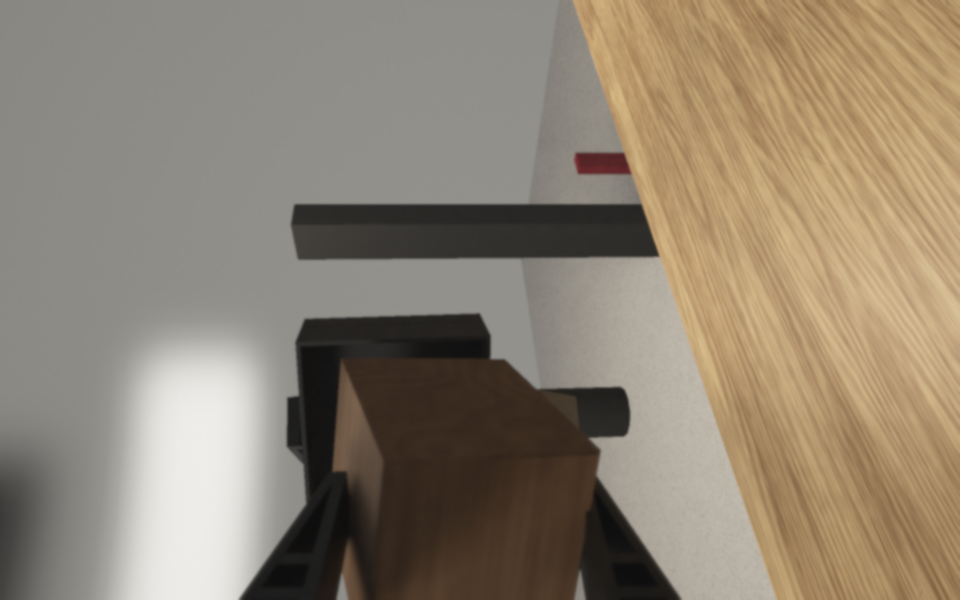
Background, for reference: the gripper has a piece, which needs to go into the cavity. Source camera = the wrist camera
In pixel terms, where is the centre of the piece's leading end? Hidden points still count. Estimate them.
(417,435)
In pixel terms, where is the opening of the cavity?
(397,427)
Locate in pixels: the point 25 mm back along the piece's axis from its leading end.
(441,478)
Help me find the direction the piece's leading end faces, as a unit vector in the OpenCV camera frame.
[-0.32, -0.26, 0.91]
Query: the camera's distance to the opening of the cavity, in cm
20.3 cm
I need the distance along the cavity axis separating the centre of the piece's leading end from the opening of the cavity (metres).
0.005 m
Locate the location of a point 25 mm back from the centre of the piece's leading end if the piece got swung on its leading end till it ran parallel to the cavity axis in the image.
(422,479)
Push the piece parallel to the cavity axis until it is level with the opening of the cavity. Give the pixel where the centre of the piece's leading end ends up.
(416,427)
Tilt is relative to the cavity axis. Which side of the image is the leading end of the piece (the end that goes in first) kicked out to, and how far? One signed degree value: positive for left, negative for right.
11°
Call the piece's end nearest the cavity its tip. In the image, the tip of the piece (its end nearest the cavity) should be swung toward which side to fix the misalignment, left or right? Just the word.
right
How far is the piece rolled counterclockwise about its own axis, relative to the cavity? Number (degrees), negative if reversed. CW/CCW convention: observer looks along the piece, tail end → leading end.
-7
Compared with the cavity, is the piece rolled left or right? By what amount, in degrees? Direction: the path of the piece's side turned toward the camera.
right, 7 deg
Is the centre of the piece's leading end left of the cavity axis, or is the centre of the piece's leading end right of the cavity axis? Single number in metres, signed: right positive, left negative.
0.006
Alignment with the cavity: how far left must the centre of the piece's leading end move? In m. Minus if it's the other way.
0.006
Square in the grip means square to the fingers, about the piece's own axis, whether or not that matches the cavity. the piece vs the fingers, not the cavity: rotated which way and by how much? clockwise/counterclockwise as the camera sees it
clockwise, 7°
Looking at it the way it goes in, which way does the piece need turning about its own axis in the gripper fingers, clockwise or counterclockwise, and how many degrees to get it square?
7° counterclockwise
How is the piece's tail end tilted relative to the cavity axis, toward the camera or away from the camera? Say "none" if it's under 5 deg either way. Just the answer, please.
none
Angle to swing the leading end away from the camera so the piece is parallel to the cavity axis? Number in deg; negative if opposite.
1
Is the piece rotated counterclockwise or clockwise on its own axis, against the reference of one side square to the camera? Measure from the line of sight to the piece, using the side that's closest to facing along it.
clockwise
